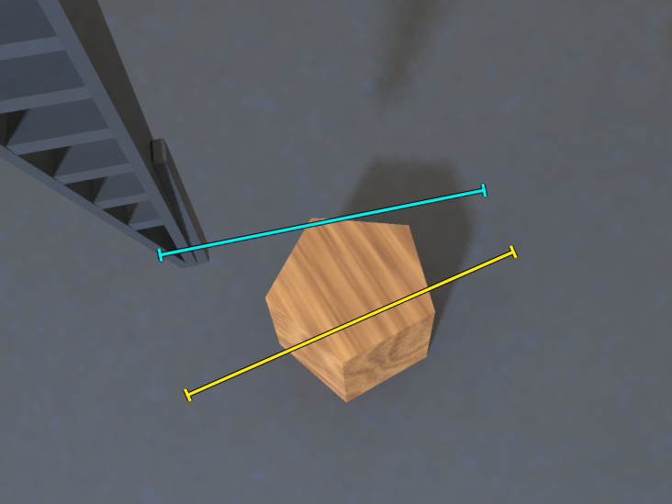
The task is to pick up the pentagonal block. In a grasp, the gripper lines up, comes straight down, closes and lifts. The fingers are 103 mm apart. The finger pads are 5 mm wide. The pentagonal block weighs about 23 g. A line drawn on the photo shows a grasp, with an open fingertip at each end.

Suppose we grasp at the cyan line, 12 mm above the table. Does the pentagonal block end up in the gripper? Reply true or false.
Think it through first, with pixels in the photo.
Open fingertips: [160, 254] and [484, 190]
Way in: clear.
Between the pads: nothing. They close 8 mm to the side of it.
Answer: false
